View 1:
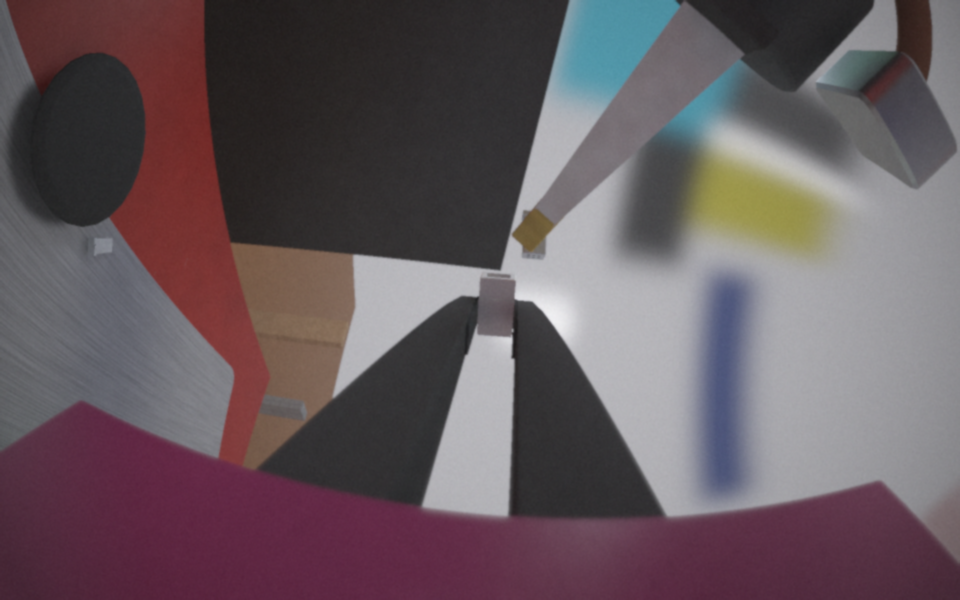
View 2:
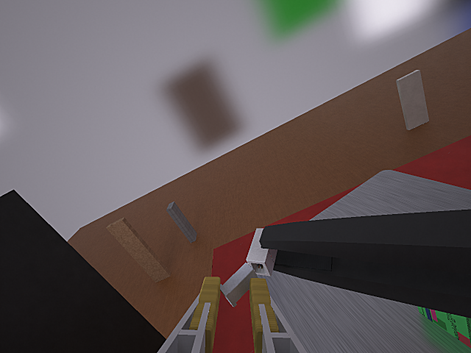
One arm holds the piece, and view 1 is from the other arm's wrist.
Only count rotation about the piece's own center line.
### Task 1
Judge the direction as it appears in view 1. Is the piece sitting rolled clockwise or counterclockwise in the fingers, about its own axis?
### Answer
clockwise
